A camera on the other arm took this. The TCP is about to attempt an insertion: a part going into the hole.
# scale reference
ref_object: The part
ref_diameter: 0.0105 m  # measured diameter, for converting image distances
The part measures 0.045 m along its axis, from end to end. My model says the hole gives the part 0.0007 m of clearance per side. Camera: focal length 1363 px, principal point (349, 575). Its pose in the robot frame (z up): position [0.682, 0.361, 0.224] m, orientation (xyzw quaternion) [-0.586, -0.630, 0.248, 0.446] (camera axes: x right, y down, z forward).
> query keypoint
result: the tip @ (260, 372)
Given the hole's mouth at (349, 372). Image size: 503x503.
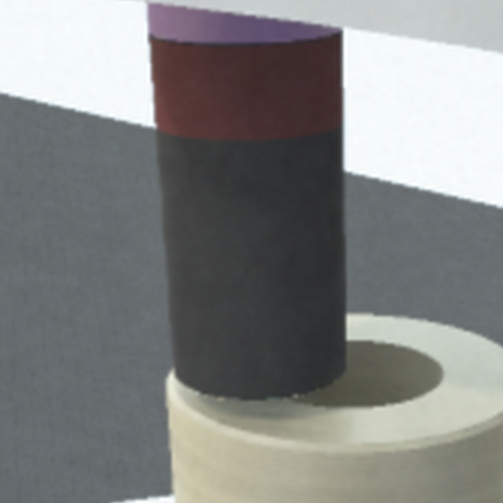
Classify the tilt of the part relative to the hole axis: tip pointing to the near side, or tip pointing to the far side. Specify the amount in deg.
near side, 1°
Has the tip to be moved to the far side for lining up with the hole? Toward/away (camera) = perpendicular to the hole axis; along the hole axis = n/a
yes
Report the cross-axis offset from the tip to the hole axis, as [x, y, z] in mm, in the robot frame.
[-3.0, 5.5, 1.4]
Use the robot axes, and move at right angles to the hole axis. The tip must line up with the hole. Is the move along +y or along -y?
+y
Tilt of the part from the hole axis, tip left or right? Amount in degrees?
0°
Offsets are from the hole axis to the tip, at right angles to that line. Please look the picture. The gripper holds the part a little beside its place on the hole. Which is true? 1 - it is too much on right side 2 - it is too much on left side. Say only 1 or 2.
2
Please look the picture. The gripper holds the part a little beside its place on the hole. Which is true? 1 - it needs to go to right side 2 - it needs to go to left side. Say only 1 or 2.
1
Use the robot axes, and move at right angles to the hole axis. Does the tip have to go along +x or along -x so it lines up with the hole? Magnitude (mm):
-x, 3.0 mm
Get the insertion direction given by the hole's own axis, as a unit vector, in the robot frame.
[0.03, 0.27, -0.96]
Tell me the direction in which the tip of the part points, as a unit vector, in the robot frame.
[0.04, 0.28, -0.96]
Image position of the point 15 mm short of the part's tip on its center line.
(249, 115)
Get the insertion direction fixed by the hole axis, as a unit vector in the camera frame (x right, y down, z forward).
[0.00, 0.87, 0.49]
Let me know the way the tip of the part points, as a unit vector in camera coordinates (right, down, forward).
[0.01, 0.88, 0.48]
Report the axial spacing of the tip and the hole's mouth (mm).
1.3 mm
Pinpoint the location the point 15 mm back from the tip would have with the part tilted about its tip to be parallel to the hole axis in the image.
(251, 115)
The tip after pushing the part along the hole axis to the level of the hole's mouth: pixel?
(261, 392)
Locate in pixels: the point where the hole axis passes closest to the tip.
(349, 352)
